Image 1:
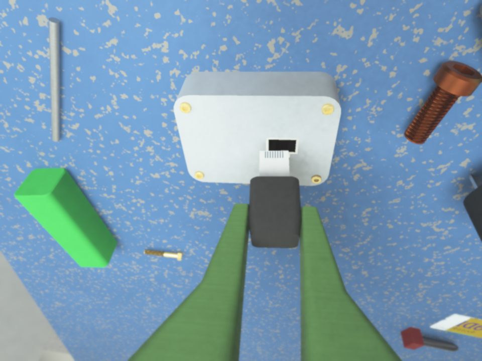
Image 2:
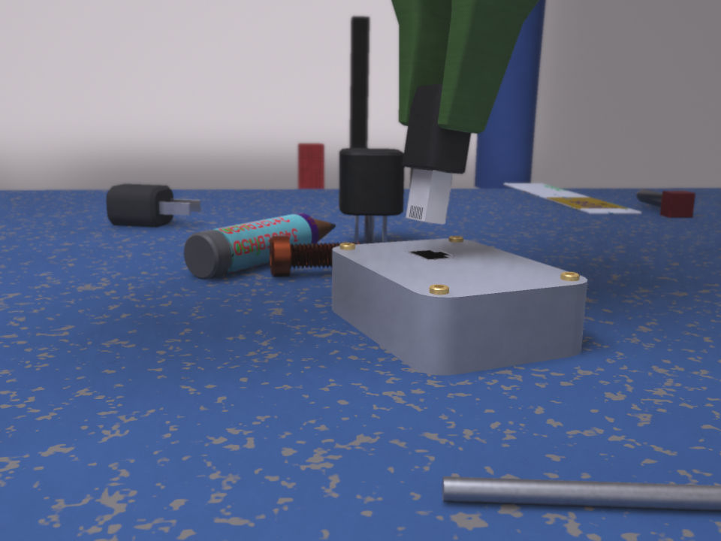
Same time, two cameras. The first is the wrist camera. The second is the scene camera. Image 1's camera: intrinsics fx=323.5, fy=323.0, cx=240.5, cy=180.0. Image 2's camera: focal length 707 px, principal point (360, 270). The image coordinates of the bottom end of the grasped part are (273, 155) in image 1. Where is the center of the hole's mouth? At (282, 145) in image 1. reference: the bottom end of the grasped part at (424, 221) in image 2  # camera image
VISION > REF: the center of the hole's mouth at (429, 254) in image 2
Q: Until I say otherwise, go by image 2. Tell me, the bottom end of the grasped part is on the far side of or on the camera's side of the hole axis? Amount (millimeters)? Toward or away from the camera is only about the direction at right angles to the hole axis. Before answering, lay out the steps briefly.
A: Image 2: leading end at (424, 221), hole at (429, 254)
Image 1: leading end at (273, 155), hole at (282, 145)
Let g be the gap along the axis, d the offset away from image 2's camera, and s the offset to the right in image 2
s ≈ -1.7 mm
In image 2 it looks 9.8 mm out along the axis: 0.98 g + 0.2 d = 9.8
In image 1 it looks -3.3 mm across the axis (right is positive): 0.86 d - 0.51 s = -3.3
Solving: g = 11.0 mm, d = -4.8 mm
Answer: Camera's side, 4.8 mm
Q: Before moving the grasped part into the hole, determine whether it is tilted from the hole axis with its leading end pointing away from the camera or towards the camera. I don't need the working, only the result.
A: Towards
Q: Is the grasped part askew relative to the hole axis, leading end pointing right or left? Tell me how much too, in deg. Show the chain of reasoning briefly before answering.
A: Leading end at (424, 221)
20 mm back along its center line: (435, 153)
If it were straight, that would be at (427, 152)
The difference has a component of 8.0 px right
At about 3.47 px/mm, that's 8.0 / 3.47 = 2.3 mm
Its back end leans asin(2.3 / 20) = 7° that way, so its leading end points left
Answer: Left, 7°
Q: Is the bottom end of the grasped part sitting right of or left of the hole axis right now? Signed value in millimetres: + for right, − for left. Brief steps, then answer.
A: Leading end at (424, 221), hole at (429, 254)
Gap along the axis ≈ 11.0 mm
Pushed straight in, it lands at (423, 257)
Its miss has a component of 5.5 px left
Scale that way ≈ 3.34 px/mm
Offset = 5.5 / 3.34 = 1.6 mm
Answer: -1.6
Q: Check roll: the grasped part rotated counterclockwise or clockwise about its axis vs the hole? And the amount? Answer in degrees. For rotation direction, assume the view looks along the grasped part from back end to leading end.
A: 0°
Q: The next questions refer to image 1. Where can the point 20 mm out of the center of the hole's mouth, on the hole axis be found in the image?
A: (281, 177)
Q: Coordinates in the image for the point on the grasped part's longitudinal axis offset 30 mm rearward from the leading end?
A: (274, 219)
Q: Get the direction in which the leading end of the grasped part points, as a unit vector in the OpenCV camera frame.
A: [0.05, -0.82, 0.57]
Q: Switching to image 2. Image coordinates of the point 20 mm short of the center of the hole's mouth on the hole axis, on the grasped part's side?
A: (431, 189)
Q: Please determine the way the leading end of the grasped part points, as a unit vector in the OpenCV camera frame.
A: [-0.14, 0.98, 0.12]
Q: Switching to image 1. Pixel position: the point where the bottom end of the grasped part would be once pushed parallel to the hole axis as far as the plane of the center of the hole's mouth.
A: (274, 138)
